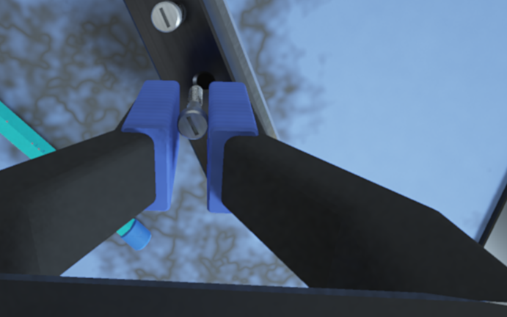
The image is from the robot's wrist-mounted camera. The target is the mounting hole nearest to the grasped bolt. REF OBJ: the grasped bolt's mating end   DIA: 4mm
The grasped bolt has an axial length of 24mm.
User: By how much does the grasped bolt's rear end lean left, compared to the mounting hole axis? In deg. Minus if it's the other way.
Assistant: -10
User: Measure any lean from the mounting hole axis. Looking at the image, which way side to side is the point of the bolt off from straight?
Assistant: Left
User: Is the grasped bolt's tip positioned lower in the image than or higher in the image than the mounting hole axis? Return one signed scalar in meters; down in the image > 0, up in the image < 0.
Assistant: 0.0024
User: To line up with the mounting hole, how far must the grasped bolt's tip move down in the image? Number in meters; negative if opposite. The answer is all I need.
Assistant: -0.0024
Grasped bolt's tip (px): [195, 91]
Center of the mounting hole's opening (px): [204, 82]
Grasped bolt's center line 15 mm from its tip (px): [194, 111]
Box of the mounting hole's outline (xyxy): [195, 73, 212, 90]
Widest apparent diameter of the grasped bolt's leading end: 14 px
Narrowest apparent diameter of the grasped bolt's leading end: 13 px
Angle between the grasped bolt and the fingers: 0°
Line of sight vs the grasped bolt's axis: 20°
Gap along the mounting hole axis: 0.0020 m
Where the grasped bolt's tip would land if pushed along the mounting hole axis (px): [197, 89]
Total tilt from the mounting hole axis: 10°
